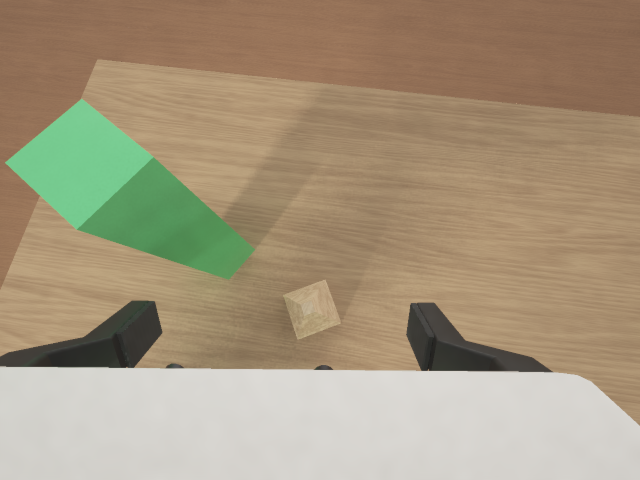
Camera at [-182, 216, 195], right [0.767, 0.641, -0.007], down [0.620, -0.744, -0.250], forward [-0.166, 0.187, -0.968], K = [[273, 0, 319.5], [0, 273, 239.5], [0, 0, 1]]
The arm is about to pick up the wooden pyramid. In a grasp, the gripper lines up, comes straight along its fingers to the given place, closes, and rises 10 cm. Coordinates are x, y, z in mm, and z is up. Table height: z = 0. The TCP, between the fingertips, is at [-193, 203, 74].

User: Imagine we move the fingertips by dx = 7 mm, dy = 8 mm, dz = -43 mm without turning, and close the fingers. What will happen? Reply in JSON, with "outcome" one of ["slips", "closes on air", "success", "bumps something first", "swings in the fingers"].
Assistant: {"outcome": "success"}

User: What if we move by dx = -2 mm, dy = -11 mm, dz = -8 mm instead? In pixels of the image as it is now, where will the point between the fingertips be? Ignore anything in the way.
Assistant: [267, 333]

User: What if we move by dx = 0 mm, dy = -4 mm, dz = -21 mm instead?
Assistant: [283, 323]
